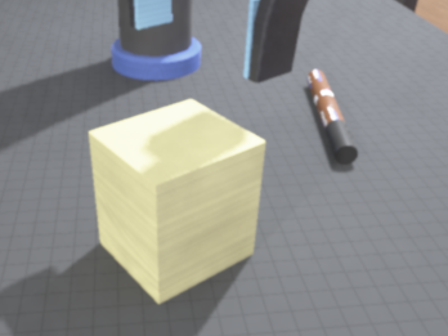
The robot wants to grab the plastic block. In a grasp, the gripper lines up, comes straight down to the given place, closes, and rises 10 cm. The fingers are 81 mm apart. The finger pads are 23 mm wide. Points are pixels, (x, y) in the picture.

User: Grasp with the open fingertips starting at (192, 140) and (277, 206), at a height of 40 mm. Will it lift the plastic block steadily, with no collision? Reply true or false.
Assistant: true
